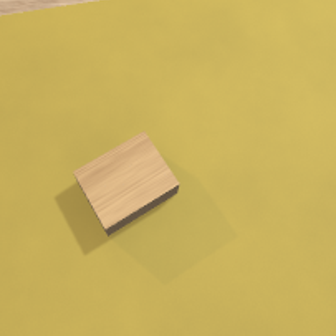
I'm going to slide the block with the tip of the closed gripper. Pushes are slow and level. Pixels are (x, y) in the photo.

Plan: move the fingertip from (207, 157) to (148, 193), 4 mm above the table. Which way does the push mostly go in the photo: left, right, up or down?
left

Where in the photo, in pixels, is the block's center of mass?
(126, 182)

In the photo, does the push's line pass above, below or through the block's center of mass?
Below it

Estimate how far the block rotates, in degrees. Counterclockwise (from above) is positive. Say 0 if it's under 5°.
-23
